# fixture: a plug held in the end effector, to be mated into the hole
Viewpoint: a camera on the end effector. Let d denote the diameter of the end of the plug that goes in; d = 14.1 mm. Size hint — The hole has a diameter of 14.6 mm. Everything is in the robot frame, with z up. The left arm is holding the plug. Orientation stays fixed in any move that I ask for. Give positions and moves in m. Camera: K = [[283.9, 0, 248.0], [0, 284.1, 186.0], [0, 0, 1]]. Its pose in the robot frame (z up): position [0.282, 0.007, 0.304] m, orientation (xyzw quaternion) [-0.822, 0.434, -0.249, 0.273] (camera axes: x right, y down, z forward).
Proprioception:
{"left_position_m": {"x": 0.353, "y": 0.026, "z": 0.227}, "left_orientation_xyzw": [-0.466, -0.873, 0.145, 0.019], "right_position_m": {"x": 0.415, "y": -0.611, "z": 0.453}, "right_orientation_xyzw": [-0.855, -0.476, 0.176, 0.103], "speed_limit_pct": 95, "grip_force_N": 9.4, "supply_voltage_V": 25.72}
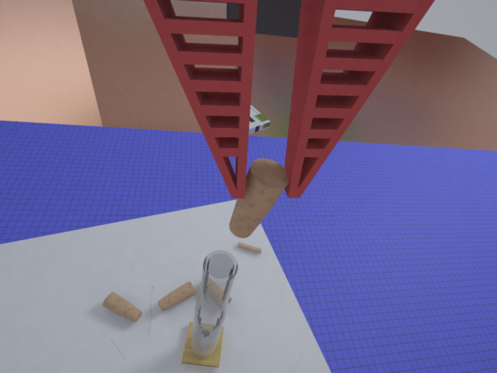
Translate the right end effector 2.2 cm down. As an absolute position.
{"x": 0.415, "y": -0.611, "z": 0.431}

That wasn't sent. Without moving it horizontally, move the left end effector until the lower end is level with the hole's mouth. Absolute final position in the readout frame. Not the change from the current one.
{"x": 0.353, "y": 0.026, "z": 0.190}

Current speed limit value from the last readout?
95%
